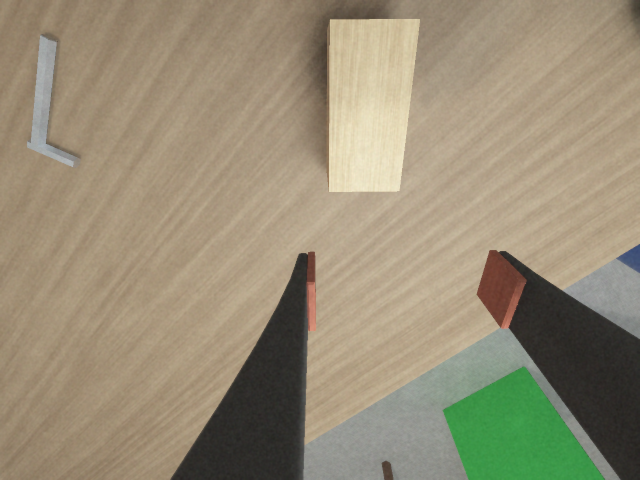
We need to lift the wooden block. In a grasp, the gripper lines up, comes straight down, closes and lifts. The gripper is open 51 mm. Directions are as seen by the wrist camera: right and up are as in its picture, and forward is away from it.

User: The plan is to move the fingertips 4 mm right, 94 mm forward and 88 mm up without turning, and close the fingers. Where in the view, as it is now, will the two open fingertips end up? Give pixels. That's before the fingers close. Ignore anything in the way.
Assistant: (323, 113) and (407, 112)

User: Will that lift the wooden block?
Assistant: Yes.
